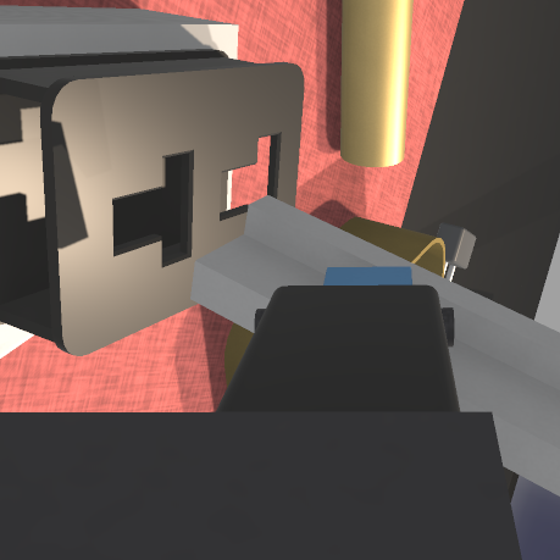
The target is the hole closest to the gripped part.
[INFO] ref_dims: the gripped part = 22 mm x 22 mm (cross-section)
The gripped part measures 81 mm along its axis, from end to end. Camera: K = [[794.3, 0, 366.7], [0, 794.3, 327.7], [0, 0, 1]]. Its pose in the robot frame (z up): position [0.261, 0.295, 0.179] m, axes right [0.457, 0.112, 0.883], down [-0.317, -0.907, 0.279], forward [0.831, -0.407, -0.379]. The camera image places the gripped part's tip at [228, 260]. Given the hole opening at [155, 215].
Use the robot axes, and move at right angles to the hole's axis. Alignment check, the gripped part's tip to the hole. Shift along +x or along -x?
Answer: +x

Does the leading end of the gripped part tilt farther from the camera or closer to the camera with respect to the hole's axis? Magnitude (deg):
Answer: closer, 5 deg

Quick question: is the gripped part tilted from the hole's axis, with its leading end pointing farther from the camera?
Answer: no

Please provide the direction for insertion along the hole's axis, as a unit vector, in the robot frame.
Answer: [0.00, 0.00, -1.00]

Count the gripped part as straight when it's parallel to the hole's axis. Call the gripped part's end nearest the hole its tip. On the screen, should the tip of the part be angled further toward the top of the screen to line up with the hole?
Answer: No

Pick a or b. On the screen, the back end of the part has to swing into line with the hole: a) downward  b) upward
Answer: b

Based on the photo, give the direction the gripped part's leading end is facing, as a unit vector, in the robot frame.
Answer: [-0.02, 0.18, -0.98]

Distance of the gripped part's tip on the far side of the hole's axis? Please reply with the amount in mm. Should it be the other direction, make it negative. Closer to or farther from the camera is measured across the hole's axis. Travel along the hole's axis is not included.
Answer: -9.9

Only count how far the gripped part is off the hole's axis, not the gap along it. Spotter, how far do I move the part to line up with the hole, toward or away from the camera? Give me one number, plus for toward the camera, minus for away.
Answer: -9.9 mm

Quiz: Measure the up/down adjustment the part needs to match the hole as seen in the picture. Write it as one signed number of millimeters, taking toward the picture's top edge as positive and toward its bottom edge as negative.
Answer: +4.6 mm

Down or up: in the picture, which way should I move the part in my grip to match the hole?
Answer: up

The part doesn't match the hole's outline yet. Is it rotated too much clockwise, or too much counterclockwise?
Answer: It's rotated too much counterclockwise.

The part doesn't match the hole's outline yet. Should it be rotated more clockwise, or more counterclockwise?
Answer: It should be rotated more clockwise.
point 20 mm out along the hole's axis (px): [228, 236]
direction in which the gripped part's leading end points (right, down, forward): [-0.86, -0.43, 0.28]
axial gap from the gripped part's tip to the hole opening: 27.9 mm
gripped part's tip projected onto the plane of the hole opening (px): [120, 227]
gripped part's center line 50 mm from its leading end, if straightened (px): [462, 330]
